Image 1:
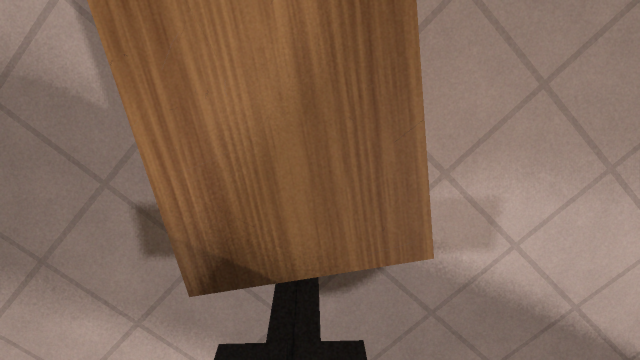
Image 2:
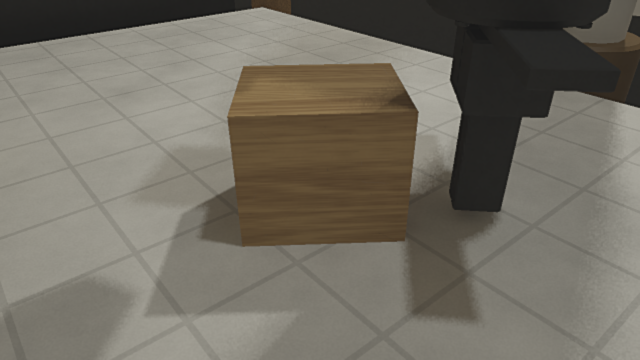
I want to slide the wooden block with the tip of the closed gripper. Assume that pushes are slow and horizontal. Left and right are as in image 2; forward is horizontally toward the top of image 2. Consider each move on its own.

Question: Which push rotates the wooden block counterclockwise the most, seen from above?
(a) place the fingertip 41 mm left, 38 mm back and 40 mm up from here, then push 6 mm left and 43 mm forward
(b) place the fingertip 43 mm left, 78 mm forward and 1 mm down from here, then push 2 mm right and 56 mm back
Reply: (a)

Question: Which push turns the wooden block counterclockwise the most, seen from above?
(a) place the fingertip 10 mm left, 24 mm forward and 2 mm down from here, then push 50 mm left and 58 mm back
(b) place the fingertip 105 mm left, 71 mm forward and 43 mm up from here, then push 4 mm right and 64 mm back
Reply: (b)

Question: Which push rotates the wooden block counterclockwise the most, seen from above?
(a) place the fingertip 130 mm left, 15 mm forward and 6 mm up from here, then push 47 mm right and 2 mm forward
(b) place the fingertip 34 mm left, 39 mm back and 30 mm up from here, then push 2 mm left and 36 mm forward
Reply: (b)

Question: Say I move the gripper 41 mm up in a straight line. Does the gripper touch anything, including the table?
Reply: No.

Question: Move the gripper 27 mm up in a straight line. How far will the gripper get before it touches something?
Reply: All the way

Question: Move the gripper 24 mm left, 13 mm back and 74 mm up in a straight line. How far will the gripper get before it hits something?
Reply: All the way
